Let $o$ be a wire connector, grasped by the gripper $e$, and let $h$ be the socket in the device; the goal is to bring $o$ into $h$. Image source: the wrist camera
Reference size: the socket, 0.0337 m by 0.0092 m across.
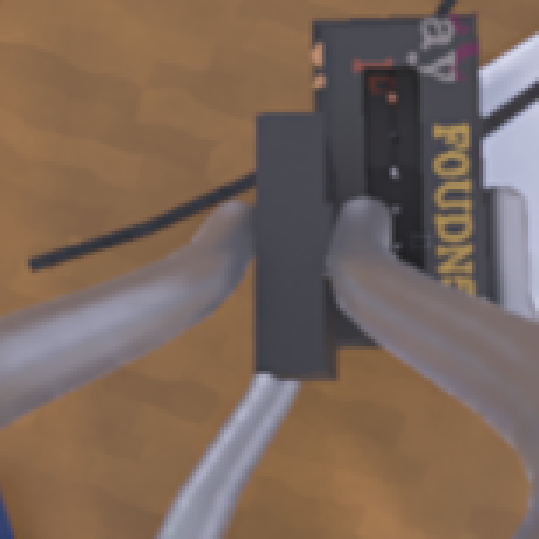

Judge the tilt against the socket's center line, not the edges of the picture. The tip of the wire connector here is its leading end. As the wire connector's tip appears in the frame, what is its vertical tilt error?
Tip tilted down

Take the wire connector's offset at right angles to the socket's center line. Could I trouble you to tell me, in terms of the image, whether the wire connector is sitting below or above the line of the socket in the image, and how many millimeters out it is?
Below, 16.5 mm

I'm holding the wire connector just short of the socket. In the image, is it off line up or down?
down

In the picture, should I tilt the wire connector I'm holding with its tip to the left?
No

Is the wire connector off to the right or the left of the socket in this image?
The left

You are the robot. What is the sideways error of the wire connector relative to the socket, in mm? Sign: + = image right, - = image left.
-12.9 mm
